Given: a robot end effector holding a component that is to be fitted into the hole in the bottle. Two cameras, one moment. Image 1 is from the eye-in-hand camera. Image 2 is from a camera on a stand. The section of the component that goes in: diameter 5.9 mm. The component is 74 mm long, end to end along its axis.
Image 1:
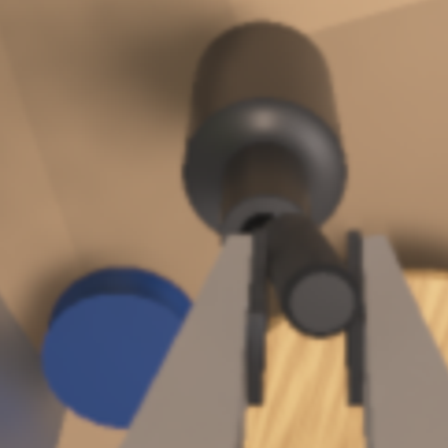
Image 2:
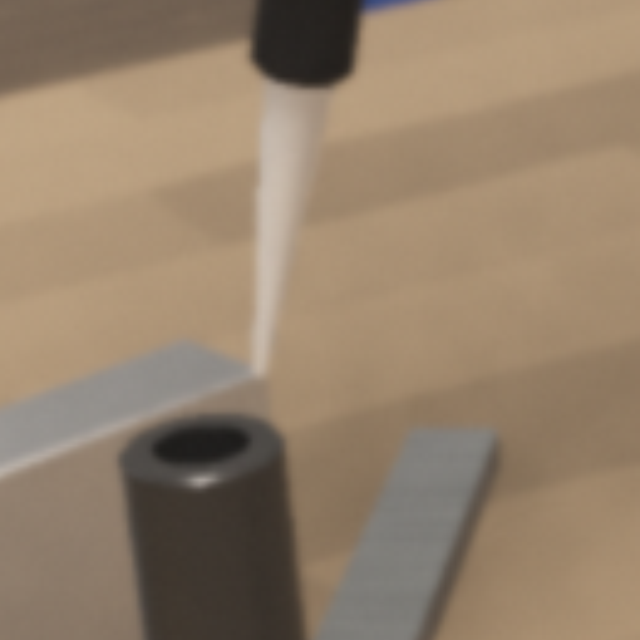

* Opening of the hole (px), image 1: (266, 236)
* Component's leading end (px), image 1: (278, 218)
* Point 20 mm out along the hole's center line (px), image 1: (267, 285)
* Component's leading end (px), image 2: (259, 374)
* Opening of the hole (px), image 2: (200, 445)
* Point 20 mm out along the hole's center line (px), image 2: (172, 225)
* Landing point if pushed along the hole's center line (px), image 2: (268, 442)
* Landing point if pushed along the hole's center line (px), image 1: (277, 204)

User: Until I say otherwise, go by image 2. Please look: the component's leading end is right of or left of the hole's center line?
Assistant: Right

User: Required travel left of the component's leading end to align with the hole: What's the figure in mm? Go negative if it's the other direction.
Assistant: 5.7

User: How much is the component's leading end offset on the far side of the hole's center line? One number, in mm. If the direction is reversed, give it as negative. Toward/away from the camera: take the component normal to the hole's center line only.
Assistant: -1.3

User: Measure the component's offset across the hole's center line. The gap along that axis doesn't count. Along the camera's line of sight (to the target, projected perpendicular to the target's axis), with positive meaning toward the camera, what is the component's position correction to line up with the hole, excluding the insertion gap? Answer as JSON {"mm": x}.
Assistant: {"mm": -1.3}

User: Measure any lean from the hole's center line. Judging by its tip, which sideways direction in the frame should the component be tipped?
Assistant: Right

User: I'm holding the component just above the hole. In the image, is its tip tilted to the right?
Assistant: No

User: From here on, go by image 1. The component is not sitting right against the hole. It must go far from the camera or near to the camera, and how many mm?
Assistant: Far from the camera, by 5.5 mm.

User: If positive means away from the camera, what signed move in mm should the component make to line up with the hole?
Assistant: +5.5 mm
